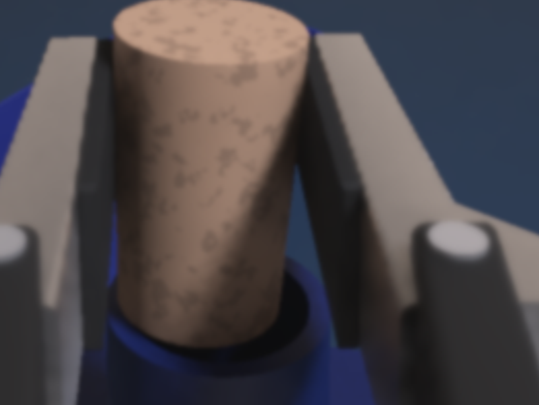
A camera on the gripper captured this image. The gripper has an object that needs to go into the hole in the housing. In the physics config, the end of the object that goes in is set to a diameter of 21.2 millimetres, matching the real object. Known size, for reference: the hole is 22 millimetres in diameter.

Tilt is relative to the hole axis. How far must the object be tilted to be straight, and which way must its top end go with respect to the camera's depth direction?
2 degrees, top end toward the camera
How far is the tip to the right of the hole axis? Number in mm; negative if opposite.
-2.3
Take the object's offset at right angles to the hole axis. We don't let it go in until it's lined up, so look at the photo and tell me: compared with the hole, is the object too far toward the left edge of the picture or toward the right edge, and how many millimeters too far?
Toward the left edge, 2.3 mm
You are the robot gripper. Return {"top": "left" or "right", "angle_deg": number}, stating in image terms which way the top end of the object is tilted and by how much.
{"top": "right", "angle_deg": 3}
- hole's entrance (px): (217, 301)
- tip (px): (197, 297)
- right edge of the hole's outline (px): (309, 304)
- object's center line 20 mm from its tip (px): (205, 139)
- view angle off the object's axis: 58°
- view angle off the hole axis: 56°
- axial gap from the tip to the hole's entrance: 0.7 mm
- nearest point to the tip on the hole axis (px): (217, 296)
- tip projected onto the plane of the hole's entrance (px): (197, 302)
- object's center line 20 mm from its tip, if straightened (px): (197, 141)
